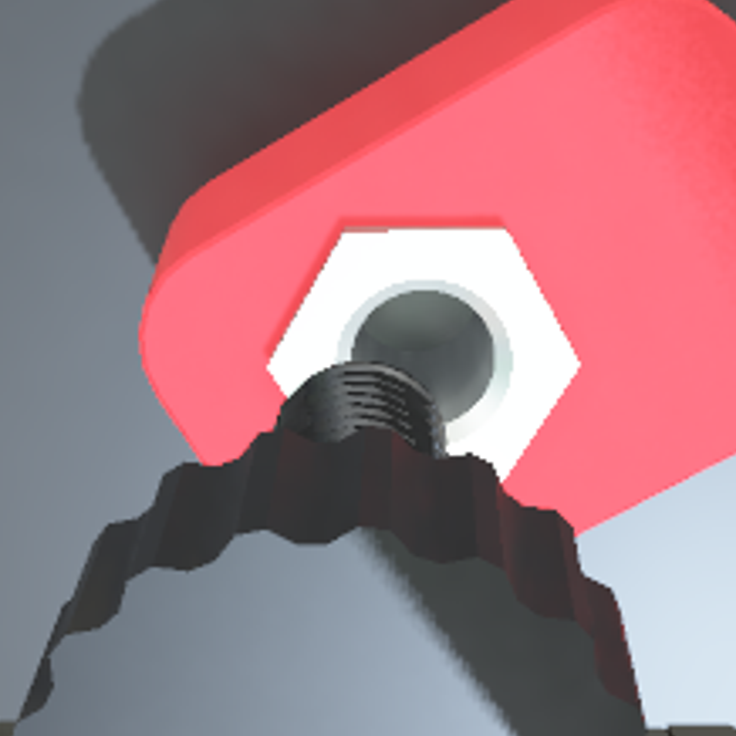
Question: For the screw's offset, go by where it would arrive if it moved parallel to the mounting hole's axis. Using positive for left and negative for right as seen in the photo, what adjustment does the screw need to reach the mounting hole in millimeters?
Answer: -5.3 mm
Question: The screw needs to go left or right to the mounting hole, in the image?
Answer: Right
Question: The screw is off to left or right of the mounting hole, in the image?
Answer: Left
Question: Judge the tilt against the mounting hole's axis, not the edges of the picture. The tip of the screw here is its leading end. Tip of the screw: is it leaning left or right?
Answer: Right.
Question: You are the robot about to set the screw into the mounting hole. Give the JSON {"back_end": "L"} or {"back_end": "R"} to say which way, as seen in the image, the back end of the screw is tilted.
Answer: {"back_end": "L"}
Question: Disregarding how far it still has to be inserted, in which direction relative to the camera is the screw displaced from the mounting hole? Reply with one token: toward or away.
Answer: toward
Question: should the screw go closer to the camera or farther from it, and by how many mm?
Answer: farther from the camera, 10.8 mm
